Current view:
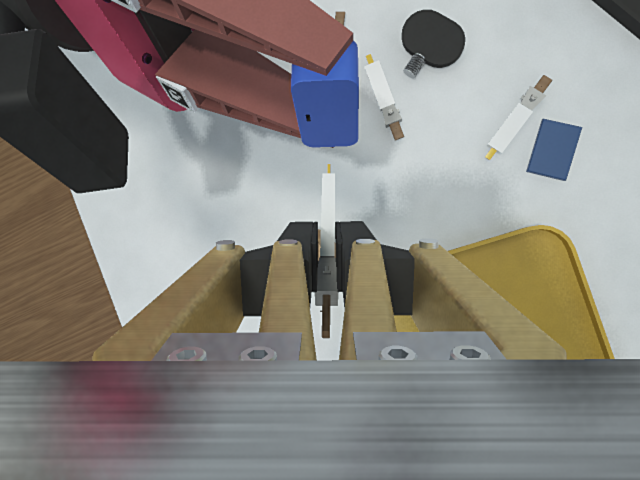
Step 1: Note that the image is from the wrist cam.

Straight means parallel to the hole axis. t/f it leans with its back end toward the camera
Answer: true
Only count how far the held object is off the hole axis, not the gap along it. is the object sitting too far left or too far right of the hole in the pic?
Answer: too far right
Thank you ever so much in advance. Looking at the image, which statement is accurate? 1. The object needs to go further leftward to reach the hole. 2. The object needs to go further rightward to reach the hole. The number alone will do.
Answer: 1
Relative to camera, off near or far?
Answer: Far
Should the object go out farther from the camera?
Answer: No
